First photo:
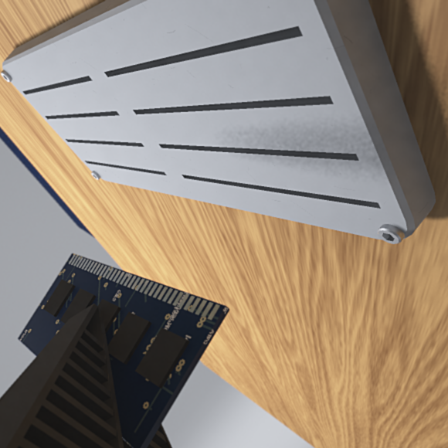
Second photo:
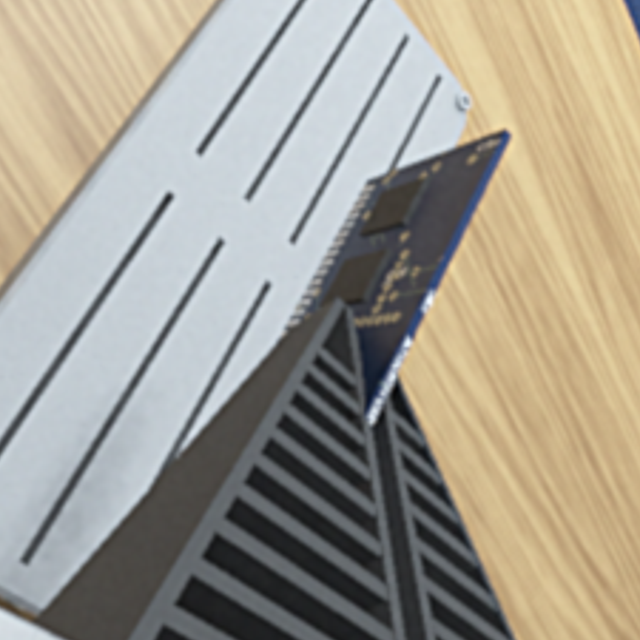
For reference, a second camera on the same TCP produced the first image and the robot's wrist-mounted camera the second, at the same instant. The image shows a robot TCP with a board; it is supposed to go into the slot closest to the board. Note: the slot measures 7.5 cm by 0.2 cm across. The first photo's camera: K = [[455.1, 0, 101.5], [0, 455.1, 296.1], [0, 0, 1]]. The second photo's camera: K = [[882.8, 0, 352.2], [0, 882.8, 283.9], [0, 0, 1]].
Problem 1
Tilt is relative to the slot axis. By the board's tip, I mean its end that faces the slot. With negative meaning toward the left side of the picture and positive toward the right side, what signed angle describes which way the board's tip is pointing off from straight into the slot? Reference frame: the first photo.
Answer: -8°
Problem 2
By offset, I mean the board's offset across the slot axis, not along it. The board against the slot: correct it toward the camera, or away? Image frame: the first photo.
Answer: toward the camera
